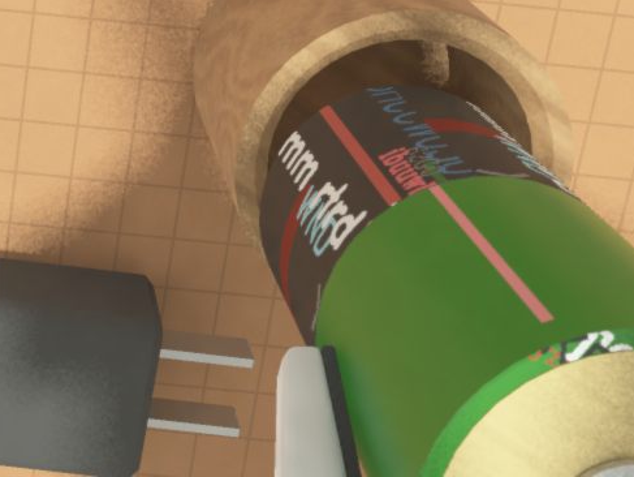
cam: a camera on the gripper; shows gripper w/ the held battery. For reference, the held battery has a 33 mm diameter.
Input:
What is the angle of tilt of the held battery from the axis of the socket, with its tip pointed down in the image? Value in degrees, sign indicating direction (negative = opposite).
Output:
2
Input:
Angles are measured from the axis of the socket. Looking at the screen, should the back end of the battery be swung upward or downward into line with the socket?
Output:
downward
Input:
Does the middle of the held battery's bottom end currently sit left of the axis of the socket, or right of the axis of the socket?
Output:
left
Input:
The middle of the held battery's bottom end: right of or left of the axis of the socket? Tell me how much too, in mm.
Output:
left, 3.7 mm
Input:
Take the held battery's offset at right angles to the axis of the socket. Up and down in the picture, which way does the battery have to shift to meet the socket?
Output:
Up
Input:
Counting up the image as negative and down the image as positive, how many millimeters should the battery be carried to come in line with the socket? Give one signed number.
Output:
-1.8 mm
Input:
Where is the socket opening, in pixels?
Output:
x=403, y=171
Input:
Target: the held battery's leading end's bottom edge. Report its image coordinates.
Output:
x=382, y=333
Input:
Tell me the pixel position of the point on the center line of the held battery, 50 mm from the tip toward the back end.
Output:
x=562, y=442
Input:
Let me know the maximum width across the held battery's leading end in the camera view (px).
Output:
270 px
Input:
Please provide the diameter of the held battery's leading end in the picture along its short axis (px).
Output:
243 px
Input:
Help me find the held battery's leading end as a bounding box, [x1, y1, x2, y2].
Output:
[258, 84, 525, 333]
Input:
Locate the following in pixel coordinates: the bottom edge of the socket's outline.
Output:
x=392, y=290
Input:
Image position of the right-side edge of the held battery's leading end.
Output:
x=524, y=211
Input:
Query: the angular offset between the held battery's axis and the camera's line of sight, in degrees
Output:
28°
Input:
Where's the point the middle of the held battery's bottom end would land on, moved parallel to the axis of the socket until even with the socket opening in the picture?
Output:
x=373, y=184
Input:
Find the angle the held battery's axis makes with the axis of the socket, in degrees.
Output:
2°
